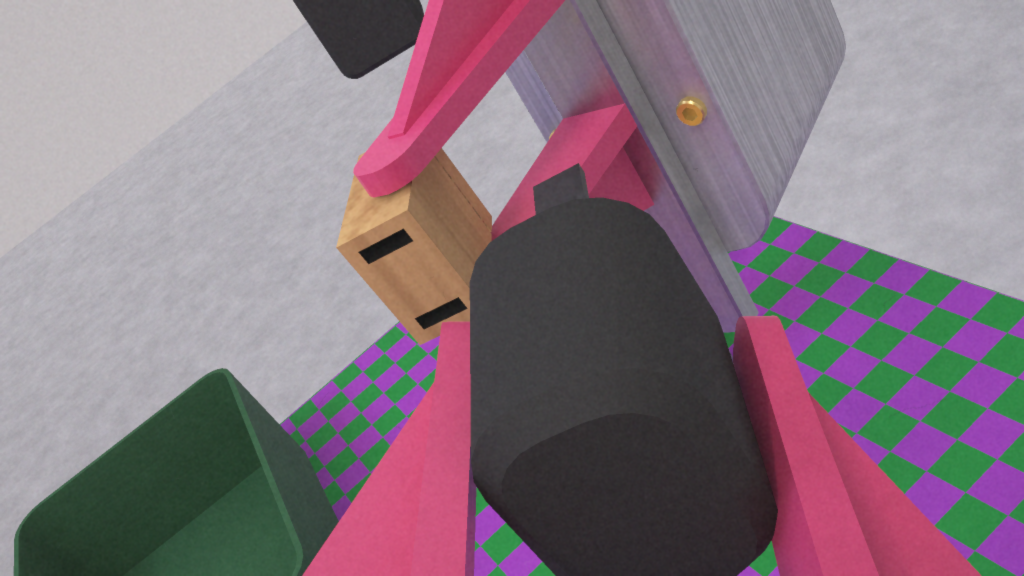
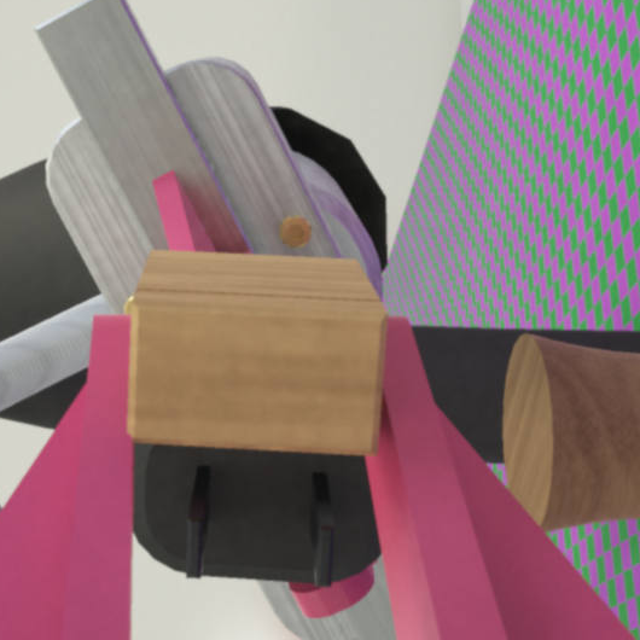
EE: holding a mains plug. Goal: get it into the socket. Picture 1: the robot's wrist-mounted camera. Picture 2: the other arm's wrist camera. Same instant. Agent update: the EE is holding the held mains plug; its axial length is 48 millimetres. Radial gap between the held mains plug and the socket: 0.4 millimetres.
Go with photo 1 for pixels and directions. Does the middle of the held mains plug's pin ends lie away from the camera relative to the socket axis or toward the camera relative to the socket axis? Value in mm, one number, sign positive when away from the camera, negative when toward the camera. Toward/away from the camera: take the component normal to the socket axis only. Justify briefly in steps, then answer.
Photo 1: tip at (583, 215), socket at (414, 280)
Photo 2: tip at (259, 553), socket at (250, 312)
Let g be the gap along the axis, d the offset away from photo 1's camera, and s the offset to the right in photo 1
s ≈ 21.3 mm
In photo 1 it looks -10.9 mm out along the axis: 0.6 g + 0.79 d - 0.1 s = -10.9
In photo 2 it looks -0.9 mm across the axis (right is positive): 0.9 d + 0.44 s = -0.9
Solving: g = 0.4 mm, d = -11.4 mm
=> -11.4
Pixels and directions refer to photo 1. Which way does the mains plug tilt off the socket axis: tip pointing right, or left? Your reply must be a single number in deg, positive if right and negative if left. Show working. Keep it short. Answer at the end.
Tip at (583, 215)
30 mm back along its center line: (610, 379)
If it were straight, that would be at (597, 377)
The difference has a component of 12.5 px right
At about 9.88 px/mm, that's 12.5 / 9.88 = 1.3 mm
Its rear end leans asin(1.3 / 30) = 2° that way, so its tip points left
=> -2
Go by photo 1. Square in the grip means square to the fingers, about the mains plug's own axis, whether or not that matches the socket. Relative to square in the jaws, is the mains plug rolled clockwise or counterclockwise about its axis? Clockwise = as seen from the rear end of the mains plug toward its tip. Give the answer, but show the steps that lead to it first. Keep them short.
Across its tip, its midline runs from (561, 226) to (605, 203)
Square in the fingers, that would run from (557, 216) to (608, 214)
So it's rolled about 30° counterclockwise
=> counterclockwise
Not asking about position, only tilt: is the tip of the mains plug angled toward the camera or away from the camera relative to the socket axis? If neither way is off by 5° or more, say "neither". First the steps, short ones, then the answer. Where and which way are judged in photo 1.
If it were straight, the mains plug would be seen about 33° from end-on
It's seen about 34° from end-on
Its rear end leans 34 - 33 = 1° away from the camera, so its tip points toward the camera
=> neither
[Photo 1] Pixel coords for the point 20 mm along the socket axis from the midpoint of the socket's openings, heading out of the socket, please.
(400, 384)
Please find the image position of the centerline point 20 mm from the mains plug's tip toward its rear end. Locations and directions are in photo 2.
(260, 488)
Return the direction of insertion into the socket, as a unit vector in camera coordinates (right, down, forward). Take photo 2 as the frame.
[-0.06, 0.19, -0.98]
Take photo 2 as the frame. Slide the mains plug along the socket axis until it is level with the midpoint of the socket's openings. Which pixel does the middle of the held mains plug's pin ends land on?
(259, 555)
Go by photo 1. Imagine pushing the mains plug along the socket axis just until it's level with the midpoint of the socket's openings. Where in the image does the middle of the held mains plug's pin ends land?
(583, 213)
